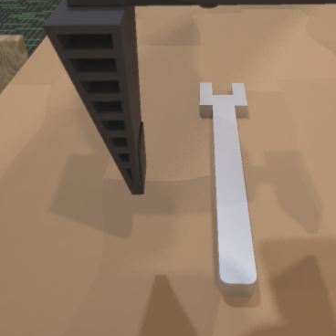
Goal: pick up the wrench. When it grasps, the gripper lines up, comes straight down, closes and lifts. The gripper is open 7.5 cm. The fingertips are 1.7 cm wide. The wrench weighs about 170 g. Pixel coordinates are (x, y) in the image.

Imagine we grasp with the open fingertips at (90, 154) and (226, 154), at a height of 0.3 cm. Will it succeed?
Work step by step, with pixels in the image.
Way in: a finger hits the wrench at (228, 156).
Answer: No
